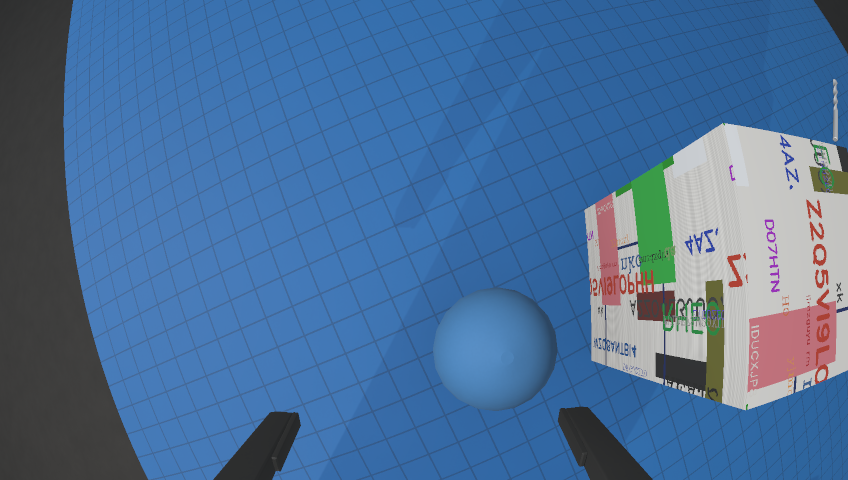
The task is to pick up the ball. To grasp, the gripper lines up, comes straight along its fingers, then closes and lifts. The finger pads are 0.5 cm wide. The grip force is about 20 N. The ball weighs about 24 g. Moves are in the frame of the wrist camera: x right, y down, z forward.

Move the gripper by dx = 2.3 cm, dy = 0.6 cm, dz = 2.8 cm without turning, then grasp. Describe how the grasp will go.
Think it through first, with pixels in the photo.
Open fingertips: [388, 404] and [592, 392]
Their height above the table: 1.9 cm
Way in: clear.
The fingers overlap it by 0.9 cm from their tips.
They only catch its edge, so the first finger pushes it aside.
Answer: A finger catches its edge, and pushes it aside.
